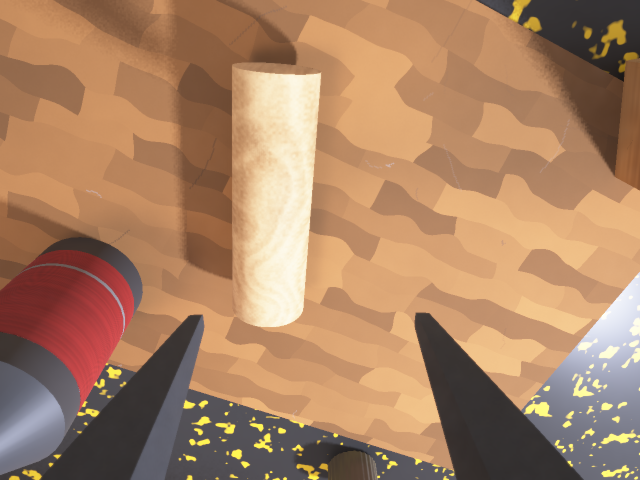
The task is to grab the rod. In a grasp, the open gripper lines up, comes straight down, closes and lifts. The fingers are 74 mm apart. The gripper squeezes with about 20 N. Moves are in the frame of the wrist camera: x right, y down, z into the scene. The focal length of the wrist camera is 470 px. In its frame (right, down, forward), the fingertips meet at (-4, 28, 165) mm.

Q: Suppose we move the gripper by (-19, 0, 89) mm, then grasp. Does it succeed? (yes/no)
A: yes

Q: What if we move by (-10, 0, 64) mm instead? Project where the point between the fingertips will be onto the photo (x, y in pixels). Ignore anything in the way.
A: (293, 297)

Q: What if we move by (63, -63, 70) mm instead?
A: (438, 169)

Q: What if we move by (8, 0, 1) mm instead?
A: (333, 319)

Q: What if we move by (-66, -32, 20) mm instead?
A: (144, 230)

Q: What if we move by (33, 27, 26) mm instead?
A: (391, 375)

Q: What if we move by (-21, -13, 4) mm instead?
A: (251, 281)

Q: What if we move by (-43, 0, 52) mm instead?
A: (219, 300)
